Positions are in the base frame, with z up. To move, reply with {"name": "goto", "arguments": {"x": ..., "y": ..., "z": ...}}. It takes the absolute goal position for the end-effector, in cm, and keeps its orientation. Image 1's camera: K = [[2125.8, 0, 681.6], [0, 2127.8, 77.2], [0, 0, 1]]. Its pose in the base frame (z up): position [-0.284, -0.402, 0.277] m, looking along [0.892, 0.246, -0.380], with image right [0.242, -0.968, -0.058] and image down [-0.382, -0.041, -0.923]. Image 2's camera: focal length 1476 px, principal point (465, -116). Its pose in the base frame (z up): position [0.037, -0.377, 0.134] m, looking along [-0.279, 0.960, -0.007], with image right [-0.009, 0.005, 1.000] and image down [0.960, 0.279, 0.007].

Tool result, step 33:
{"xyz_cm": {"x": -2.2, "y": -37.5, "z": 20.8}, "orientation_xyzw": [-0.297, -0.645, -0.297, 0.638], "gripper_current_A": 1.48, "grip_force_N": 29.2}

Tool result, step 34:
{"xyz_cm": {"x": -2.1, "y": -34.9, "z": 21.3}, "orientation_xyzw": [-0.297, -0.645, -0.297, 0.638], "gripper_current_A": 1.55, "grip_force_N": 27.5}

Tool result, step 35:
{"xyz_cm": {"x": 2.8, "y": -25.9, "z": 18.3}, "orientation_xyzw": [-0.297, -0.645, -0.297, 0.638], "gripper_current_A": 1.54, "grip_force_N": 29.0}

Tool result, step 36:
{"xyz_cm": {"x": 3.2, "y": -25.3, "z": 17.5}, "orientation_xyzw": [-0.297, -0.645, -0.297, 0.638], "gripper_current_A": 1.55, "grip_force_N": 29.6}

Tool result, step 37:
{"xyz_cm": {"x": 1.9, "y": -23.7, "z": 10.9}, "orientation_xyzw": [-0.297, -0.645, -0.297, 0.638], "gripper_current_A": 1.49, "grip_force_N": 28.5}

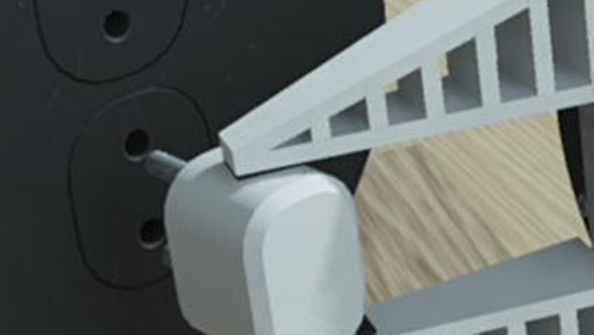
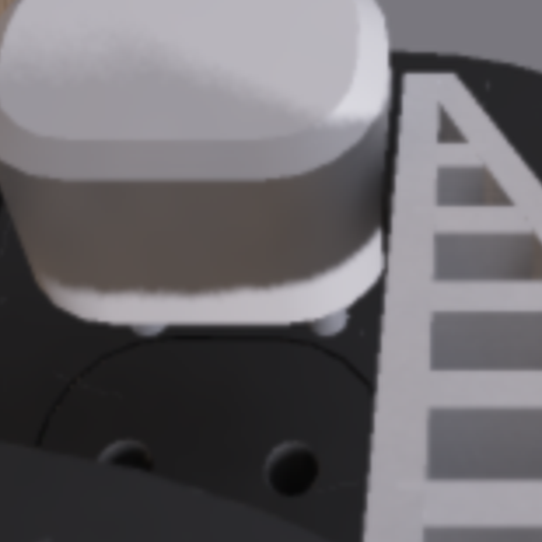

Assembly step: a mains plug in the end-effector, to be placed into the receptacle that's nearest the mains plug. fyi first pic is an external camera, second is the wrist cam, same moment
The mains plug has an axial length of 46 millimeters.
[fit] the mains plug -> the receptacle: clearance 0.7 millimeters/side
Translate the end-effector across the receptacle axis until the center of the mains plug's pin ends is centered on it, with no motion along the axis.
{"name": "goto", "arguments": {"x": 2.6, "y": -24.1, "z": 10.5}}
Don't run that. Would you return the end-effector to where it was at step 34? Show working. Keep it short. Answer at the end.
Now at {"x": 1.9, "y": -23.7, "z": 10.9}
Move by {"x": -4.0, "y": -11.2, "z": 10.4}
x: 1.9 - 4.0 = -2.1
y: -23.7 - 11.2 = -34.9
z: 10.9 + 10.4 = 21.3
So: {"name": "goto", "arguments": {"x": -2.1, "y": -34.9, "z": 21.3}}
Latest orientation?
[-0.297, -0.645, -0.297, 0.638]
